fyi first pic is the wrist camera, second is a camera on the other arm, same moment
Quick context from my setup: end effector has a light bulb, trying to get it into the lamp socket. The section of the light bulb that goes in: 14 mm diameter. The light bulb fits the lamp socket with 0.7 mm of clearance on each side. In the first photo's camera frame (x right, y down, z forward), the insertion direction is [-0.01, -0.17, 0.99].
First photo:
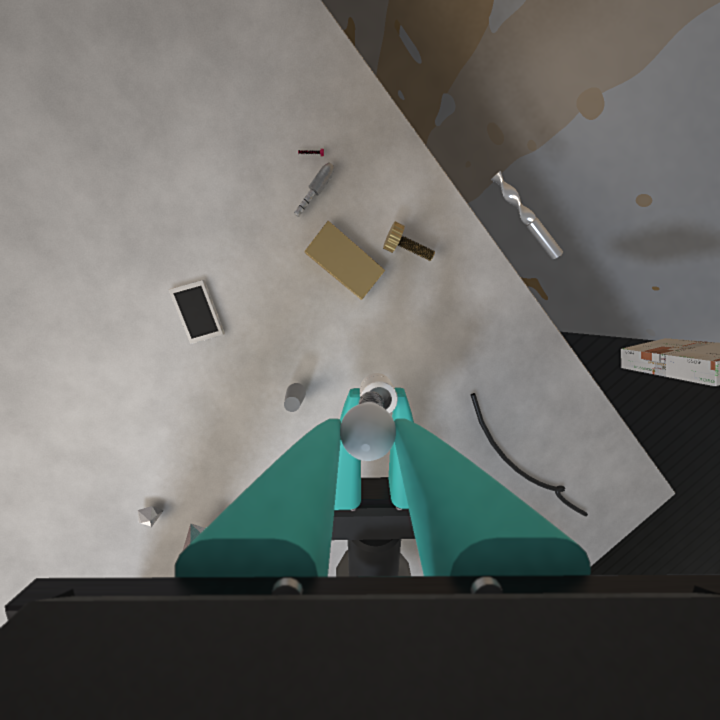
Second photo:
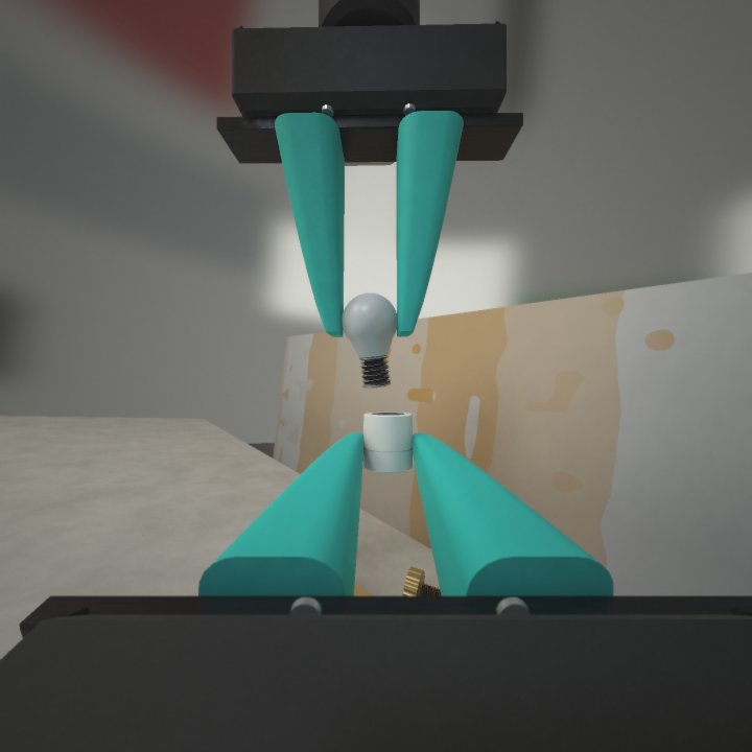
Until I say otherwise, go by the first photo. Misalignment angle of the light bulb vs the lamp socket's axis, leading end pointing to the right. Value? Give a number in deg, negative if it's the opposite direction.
7.6
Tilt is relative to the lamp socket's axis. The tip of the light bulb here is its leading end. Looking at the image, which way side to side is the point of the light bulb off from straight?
Right
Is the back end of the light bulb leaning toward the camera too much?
No
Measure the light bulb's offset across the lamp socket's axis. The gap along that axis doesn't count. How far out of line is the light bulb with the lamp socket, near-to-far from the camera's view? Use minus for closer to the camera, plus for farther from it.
-3.6 mm
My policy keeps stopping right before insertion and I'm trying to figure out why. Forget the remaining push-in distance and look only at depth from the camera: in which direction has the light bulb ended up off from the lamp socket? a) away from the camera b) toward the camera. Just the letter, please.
b
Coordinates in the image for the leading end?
(371, 402)
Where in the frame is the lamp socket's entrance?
(379, 399)
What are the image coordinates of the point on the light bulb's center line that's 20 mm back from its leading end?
(369, 420)
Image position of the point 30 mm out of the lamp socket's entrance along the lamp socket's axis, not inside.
(383, 417)
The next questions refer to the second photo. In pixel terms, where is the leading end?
(376, 385)
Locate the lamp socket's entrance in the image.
(387, 413)
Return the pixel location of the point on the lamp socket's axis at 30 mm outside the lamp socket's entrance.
(387, 348)
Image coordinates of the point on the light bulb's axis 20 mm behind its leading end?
(372, 343)
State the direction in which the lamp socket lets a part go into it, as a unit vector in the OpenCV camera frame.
[0.00, 1.00, -0.04]
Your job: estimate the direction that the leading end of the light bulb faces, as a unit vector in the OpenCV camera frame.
[0.11, 0.99, 0.10]
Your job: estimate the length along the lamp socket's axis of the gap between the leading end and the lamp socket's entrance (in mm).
12.9
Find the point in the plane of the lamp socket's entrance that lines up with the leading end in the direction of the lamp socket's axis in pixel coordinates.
(376, 413)
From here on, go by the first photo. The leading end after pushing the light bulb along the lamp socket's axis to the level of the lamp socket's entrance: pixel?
(370, 395)
